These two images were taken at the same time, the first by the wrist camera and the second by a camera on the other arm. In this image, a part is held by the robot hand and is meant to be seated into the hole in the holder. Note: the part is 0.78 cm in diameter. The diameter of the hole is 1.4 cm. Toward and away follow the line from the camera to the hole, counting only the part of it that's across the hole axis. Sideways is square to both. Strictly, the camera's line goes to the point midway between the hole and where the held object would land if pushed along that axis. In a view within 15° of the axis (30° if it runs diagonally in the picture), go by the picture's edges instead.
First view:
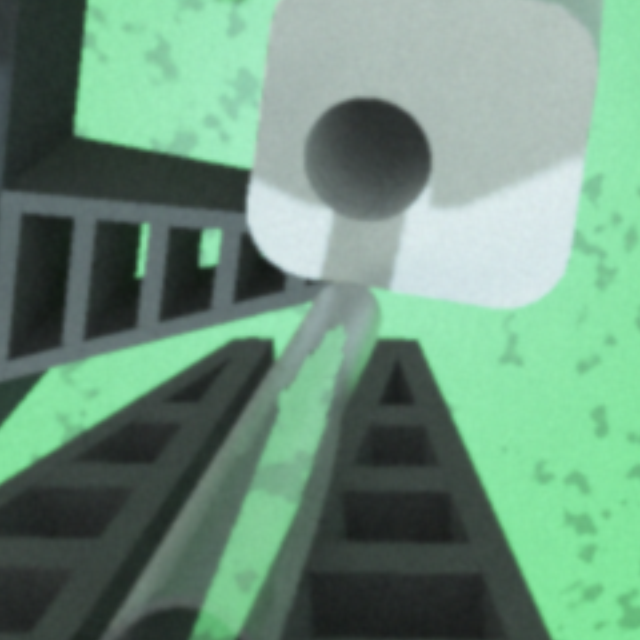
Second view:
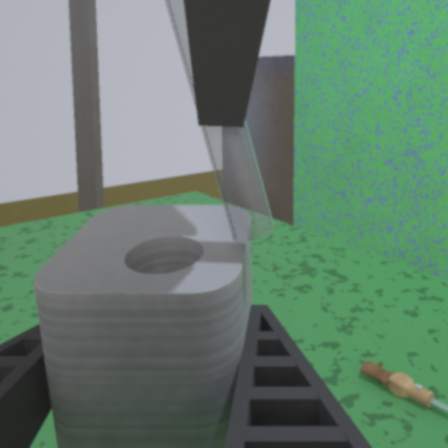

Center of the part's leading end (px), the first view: [345, 318]
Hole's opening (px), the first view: [367, 159]
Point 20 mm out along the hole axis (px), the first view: [319, 233]
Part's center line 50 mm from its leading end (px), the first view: [257, 508]
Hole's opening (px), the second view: [164, 253]
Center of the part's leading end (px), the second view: [253, 232]
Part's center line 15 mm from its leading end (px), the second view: [231, 153]
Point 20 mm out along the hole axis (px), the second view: [157, 148]
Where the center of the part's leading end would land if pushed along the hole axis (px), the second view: [254, 252]
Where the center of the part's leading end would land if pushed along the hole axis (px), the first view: [353, 302]
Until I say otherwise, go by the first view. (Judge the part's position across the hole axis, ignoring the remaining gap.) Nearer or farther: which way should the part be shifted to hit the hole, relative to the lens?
Nearer
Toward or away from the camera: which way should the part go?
Toward the camera
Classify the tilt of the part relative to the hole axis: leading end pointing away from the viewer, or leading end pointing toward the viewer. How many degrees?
Away, 15°
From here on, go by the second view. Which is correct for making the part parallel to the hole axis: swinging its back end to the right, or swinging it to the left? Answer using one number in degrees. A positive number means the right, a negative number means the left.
13
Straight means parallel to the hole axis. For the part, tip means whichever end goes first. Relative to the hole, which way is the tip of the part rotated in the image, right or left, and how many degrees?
Right, 13 degrees
